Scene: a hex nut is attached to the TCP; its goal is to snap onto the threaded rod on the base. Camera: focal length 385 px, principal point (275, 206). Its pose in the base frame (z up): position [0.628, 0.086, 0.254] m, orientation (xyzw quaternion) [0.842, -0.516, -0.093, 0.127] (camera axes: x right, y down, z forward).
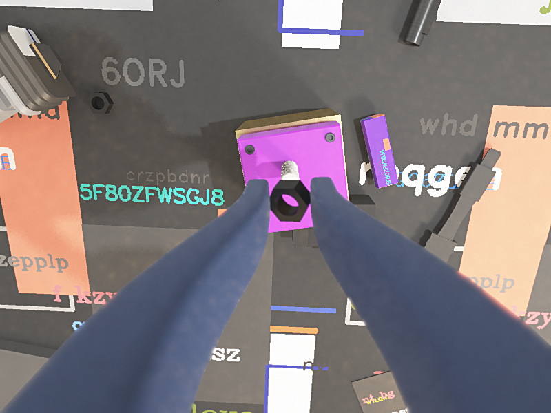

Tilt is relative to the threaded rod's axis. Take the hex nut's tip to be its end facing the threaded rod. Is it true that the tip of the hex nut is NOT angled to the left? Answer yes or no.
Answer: yes

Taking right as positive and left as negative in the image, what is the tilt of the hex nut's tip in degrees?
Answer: 20.1°

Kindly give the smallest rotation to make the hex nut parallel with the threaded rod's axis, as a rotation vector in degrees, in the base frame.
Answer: [12, 22, 0]

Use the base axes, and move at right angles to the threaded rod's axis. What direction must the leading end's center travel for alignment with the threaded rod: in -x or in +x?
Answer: -x

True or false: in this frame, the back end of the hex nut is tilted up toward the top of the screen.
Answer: False

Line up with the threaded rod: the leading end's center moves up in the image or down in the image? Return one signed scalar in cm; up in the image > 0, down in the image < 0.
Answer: -0.31

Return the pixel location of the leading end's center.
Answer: (293, 195)

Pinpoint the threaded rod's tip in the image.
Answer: (290, 182)

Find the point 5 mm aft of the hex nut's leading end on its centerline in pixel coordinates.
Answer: (288, 203)

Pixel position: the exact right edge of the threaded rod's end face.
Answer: (299, 182)

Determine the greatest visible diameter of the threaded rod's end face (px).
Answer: 18

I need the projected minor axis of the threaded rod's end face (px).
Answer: 17

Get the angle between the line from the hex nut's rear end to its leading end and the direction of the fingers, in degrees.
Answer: 25.3

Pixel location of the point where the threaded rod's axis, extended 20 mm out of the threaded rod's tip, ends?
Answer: (290, 195)

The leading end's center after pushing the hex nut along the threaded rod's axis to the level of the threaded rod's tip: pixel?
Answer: (292, 175)

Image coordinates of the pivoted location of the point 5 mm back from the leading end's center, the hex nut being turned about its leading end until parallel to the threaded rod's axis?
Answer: (293, 199)
